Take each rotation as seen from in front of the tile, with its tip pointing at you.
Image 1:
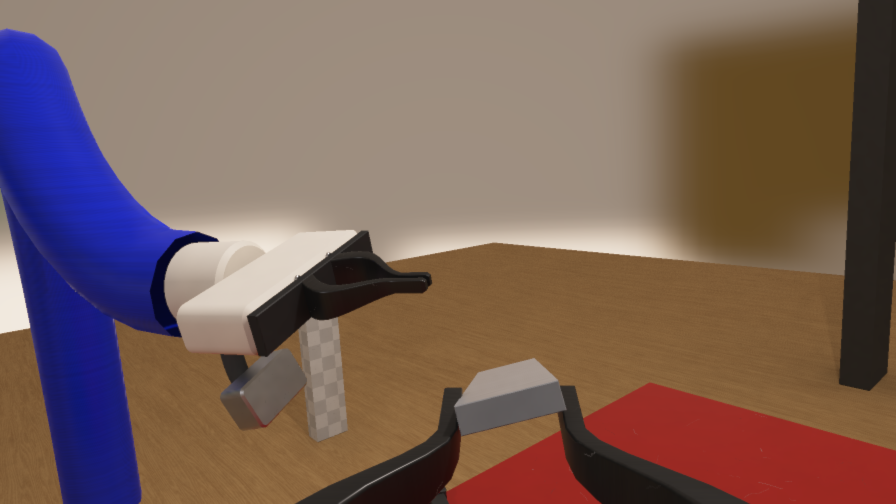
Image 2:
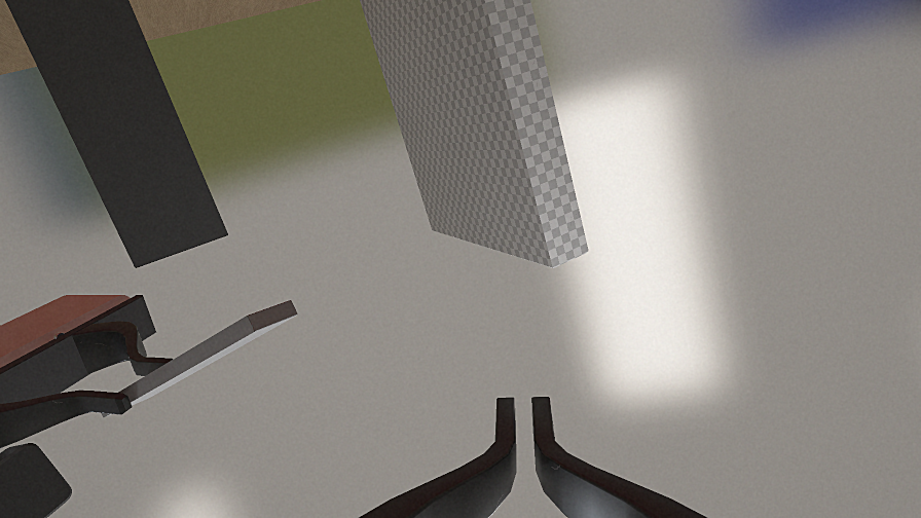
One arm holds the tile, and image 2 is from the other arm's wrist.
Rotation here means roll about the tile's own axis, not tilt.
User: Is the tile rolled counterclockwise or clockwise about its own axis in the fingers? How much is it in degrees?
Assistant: 12.8 degrees clockwise
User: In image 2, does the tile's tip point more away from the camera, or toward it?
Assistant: toward
